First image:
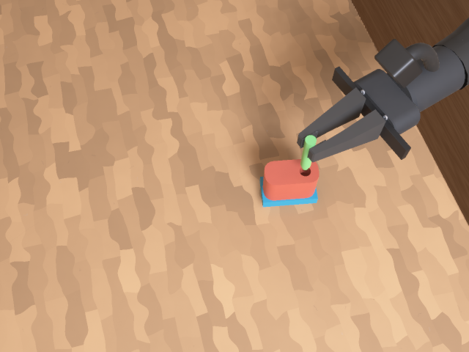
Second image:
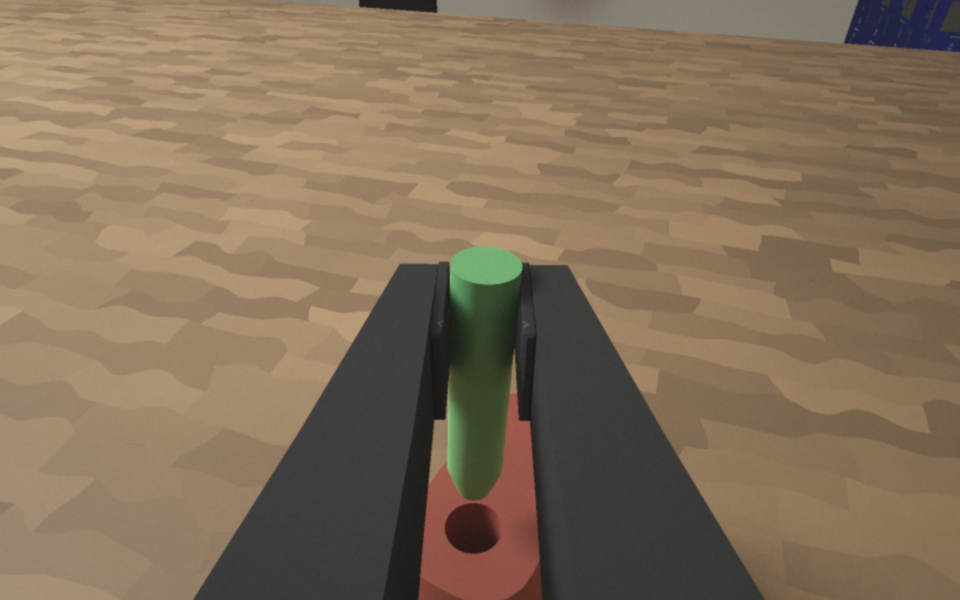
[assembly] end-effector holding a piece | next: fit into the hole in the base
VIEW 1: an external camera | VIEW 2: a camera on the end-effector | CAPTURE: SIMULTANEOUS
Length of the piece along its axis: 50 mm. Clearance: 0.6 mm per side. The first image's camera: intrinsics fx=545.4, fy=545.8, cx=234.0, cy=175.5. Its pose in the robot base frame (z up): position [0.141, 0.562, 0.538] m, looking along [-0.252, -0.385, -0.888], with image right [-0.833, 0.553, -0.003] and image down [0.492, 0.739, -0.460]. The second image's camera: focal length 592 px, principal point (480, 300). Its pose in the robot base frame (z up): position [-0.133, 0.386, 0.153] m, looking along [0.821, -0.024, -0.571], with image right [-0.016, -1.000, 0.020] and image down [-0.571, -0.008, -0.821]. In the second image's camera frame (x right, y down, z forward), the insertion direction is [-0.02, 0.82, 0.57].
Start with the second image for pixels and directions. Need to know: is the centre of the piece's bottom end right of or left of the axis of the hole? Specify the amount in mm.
left, 0.1 mm
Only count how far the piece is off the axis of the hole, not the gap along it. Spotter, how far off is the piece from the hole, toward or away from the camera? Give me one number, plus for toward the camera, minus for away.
-1.8 mm
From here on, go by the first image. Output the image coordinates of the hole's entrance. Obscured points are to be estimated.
(305, 171)
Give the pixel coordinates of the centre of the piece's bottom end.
(305, 167)
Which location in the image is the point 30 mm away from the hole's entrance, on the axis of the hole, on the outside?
(308, 156)
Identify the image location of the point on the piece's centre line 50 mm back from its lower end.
(310, 140)
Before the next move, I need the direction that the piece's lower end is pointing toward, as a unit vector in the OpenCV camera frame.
[0.01, 0.48, 0.88]
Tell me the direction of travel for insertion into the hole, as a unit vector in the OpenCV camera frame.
[0.00, 0.46, 0.89]
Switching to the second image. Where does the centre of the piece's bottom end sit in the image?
(474, 486)
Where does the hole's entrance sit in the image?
(473, 527)
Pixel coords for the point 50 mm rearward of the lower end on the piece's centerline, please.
(486, 267)
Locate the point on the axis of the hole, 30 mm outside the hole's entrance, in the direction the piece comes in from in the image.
(475, 422)
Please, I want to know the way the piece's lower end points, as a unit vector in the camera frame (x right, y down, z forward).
[-0.04, 0.82, 0.58]
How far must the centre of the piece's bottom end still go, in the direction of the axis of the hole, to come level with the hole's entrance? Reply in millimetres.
10.7 mm
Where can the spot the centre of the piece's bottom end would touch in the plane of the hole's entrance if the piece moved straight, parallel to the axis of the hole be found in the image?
(473, 519)
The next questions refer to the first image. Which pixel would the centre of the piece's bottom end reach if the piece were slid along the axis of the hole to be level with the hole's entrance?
(303, 172)
